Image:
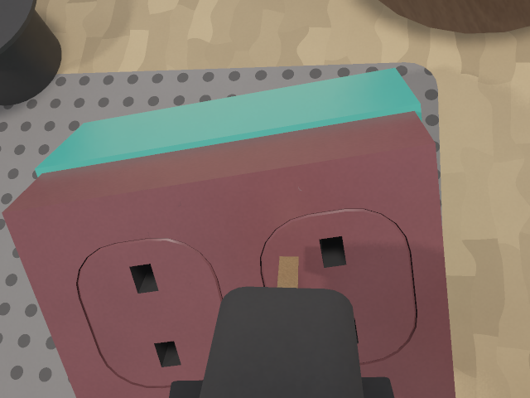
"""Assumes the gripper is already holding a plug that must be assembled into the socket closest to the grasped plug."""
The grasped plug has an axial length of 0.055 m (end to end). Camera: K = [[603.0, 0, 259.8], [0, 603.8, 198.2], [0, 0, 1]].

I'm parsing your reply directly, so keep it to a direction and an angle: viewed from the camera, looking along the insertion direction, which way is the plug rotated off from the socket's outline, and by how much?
clockwise 10°

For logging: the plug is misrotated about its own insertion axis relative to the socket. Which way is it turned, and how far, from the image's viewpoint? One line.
clockwise 10 degrees

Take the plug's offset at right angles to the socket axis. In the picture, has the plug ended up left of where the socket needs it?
Yes

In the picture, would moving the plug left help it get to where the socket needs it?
No

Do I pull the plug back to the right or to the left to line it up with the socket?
right
